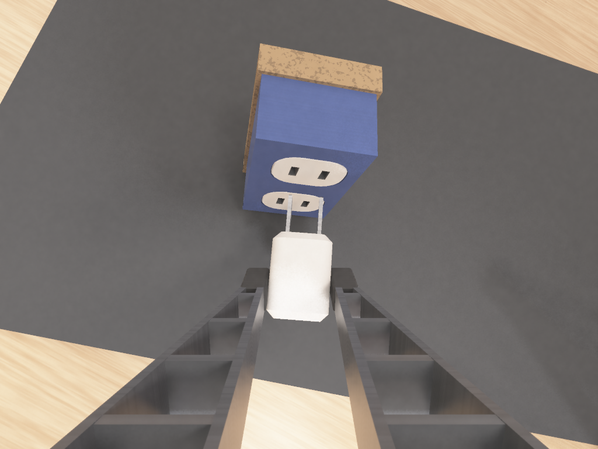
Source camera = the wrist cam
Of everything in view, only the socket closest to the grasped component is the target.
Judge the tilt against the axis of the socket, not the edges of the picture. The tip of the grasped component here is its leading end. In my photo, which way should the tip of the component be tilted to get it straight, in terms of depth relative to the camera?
Away from the camera
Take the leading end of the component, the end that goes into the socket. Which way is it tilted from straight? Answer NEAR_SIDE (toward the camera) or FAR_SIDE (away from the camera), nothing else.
NEAR_SIDE
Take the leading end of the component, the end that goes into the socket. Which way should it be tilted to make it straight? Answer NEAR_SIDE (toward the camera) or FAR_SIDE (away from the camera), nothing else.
FAR_SIDE
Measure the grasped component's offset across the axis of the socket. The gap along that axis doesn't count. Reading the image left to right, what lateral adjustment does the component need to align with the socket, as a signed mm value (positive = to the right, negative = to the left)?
+1 mm
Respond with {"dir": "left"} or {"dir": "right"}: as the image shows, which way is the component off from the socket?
{"dir": "left"}
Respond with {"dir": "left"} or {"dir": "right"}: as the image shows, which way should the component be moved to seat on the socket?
{"dir": "right"}
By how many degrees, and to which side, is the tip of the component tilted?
2° to the right
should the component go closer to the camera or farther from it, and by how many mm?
closer to the camera, 4 mm
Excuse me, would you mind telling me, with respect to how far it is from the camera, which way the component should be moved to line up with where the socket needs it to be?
Nearer the camera
